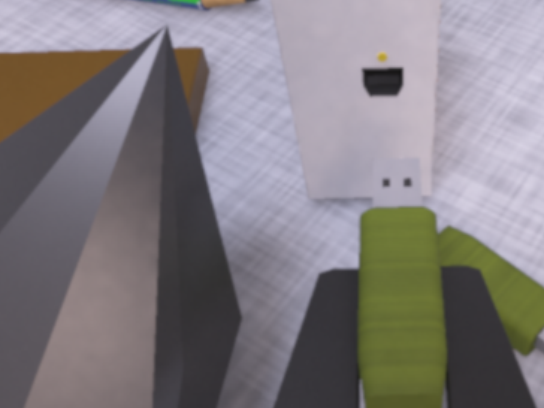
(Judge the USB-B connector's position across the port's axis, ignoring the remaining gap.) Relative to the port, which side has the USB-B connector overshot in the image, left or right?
Right
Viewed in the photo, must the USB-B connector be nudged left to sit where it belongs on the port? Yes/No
Yes
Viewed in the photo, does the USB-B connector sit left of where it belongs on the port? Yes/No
No
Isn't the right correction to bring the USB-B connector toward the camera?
No
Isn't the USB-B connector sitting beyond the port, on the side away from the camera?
No
